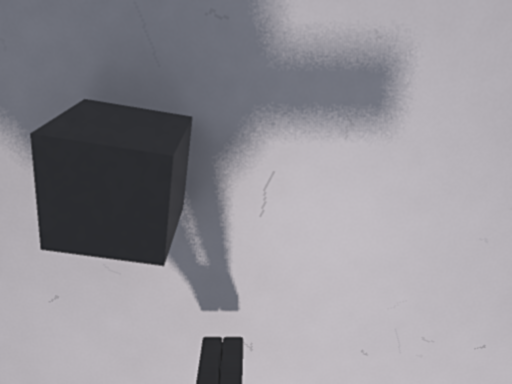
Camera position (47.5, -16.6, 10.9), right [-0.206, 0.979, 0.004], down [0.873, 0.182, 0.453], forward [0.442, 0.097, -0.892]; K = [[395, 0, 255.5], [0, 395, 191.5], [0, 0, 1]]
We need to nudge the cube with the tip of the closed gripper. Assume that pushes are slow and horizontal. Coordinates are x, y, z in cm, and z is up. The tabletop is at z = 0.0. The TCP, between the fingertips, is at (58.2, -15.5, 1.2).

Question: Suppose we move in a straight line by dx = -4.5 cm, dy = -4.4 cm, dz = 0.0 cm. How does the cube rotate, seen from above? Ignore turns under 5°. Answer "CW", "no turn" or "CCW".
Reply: CW

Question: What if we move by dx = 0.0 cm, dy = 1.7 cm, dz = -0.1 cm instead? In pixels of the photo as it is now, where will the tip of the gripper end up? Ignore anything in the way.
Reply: (271, 348)
